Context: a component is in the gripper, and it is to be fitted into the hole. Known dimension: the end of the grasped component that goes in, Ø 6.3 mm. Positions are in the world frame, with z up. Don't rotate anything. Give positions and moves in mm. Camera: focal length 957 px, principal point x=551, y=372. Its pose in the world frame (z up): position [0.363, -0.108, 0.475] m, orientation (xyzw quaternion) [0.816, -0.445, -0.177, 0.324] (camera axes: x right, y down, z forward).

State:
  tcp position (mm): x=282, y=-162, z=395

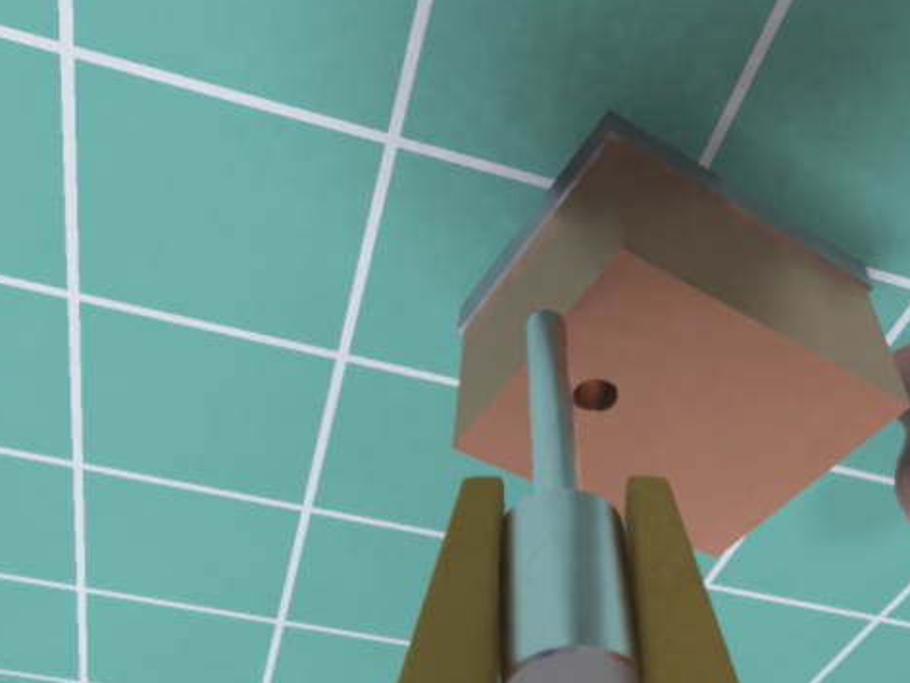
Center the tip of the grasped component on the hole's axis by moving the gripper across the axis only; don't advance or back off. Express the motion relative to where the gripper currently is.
x=-11, y=-17, z=0
